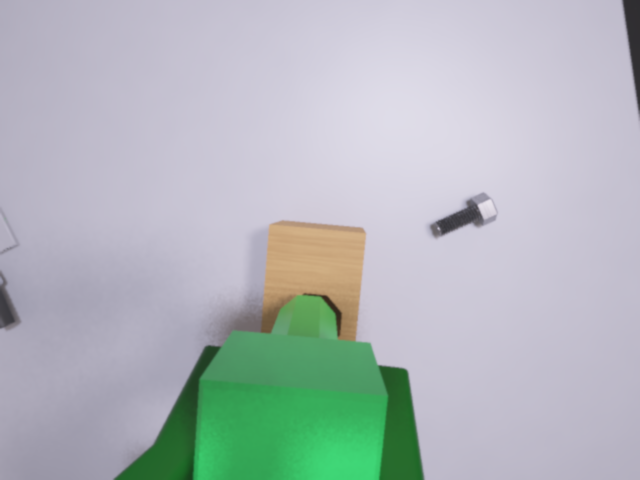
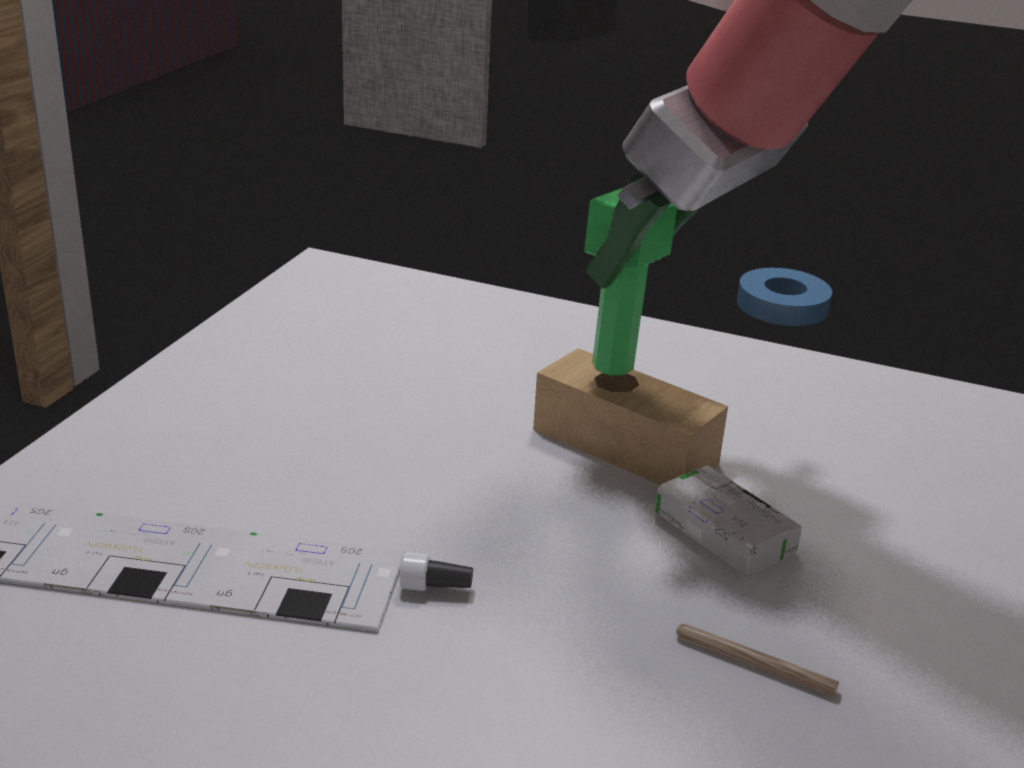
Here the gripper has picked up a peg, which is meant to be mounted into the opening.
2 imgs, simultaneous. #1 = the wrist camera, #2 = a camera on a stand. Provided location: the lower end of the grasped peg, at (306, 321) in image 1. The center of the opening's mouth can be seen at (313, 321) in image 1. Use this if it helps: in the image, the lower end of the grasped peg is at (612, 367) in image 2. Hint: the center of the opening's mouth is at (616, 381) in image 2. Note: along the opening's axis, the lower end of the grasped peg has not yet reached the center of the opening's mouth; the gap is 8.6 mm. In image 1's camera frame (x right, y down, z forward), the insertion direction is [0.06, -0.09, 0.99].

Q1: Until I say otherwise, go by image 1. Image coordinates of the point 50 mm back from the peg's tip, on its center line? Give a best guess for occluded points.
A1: (299, 374)

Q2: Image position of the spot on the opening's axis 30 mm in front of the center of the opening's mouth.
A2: (306, 346)

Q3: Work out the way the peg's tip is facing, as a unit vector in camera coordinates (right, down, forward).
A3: [0.01, -0.10, 1.00]

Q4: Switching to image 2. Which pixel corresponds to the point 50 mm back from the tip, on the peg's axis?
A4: (623, 281)

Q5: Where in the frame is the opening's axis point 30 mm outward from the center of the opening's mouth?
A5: (621, 332)

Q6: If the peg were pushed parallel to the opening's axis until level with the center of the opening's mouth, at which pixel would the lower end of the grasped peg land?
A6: (611, 381)

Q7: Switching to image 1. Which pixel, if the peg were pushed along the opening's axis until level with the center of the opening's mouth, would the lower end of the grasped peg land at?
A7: (308, 315)

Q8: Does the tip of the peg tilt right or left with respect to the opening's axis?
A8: left

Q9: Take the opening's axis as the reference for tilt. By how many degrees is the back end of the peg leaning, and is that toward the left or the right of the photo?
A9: 3°, toward the right.

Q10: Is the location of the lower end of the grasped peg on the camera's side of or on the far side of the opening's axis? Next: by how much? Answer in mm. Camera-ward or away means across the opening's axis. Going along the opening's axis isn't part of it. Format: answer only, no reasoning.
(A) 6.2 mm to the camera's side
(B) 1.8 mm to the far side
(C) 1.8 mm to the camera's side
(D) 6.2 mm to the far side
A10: C
